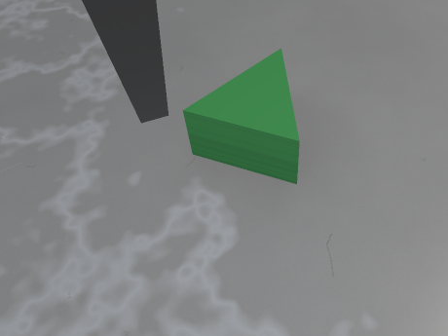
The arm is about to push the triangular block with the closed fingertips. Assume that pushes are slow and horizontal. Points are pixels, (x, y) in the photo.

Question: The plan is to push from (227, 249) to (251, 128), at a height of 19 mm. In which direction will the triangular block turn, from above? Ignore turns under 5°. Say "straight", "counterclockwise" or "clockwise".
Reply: straight
